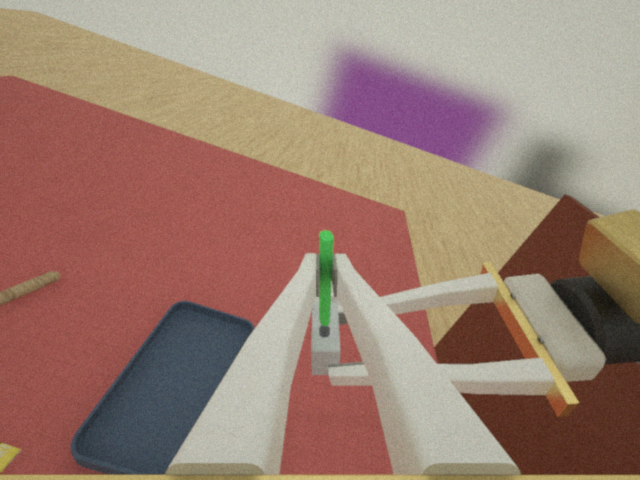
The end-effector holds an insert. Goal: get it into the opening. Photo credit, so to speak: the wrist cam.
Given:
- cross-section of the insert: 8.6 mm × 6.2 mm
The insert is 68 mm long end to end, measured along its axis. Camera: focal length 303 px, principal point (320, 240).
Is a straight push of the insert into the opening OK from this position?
Not yet. Roll the insert 14.5 degrees clockwise, as seen from its back end. Then push it straight in.
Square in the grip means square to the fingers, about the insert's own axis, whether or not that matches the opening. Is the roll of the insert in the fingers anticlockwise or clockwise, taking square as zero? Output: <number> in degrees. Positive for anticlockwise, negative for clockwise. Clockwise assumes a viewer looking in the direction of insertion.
+14.5
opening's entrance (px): (324, 330)
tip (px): (324, 320)
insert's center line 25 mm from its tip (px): (325, 294)
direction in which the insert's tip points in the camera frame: [0.00, 0.77, 0.64]
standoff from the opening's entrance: 11.5 mm
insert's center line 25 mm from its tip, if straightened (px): (325, 294)
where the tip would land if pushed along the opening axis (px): (324, 330)
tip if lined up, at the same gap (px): (324, 320)
